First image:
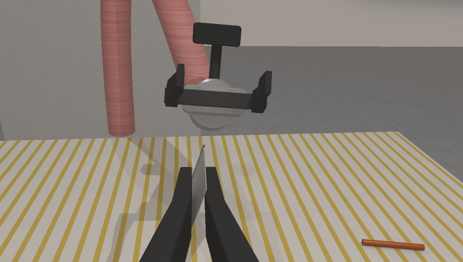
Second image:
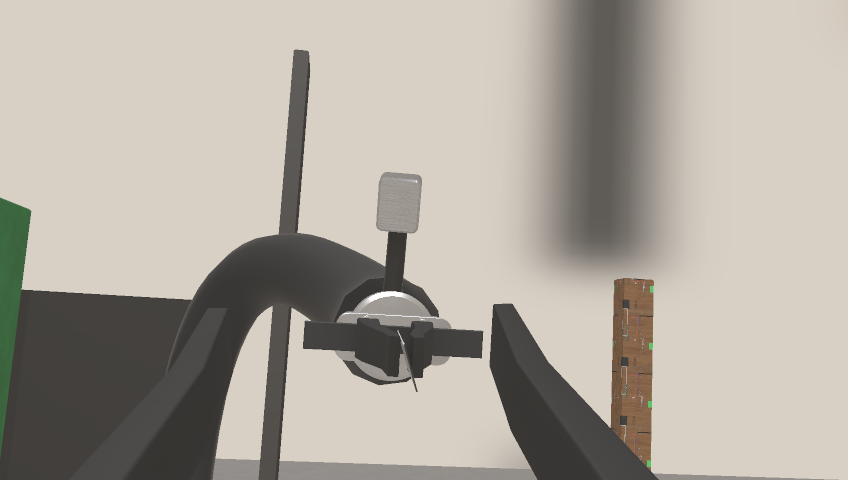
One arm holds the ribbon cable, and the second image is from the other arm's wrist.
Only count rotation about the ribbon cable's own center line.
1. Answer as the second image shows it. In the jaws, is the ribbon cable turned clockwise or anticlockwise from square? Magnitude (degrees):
anticlockwise, 19°
